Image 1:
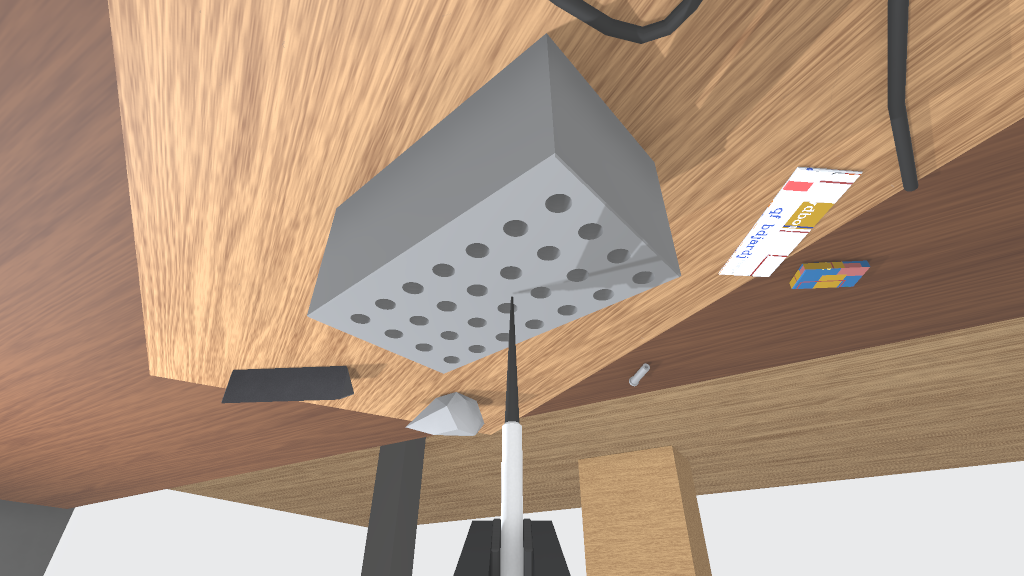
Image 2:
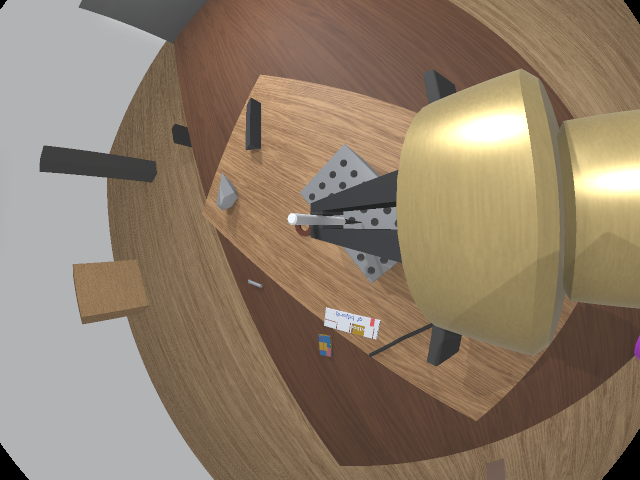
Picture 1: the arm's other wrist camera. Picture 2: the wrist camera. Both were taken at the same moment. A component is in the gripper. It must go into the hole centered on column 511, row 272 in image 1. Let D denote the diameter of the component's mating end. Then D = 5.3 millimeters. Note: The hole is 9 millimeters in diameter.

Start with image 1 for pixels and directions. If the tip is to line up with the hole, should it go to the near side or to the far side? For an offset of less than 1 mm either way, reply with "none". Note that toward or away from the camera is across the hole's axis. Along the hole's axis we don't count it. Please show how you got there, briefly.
Image 1: tip at [512, 297], hole at [511, 272]
Image 2: tip at [361, 222], hole at [374, 222]
Let g be the gap along the axis, d the offset away from image 1's camera, and s the offset to the right in image 1
s ≈ 0.4 mm
In image 1 it looks 10.2 mm out along the axis: 0.81 g + 0.59 d = 10.2
In image 2 it looks 14.7 mm out along the axis: 0.26 g + 0.96 d - 0.07 s = 14.7
Solving: g = 1.8 mm, d = 14.9 mm
Final answer: near side
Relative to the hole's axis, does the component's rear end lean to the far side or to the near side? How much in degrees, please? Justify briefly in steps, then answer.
Tip at [512, 297]
50 mm back along its center line: [512, 412]
If it were straight, that would be at [512, 412]
The difference has a component of 0.0 px to the near side
At about 0.97 px/mm, that's 0.0 / 0.97 = 0.0 mm
Its rear end leans asin(0.0 / 50) = 0° that way
Final answer: 0°
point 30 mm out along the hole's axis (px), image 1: [511, 339]
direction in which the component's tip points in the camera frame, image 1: [0.00, -0.83, 0.56]
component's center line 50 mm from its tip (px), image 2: [344, 221]
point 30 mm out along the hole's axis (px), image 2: [366, 221]
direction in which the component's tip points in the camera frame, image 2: [0.49, 0.00, 0.87]
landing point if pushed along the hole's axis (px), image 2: [361, 222]
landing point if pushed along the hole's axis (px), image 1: [512, 293]
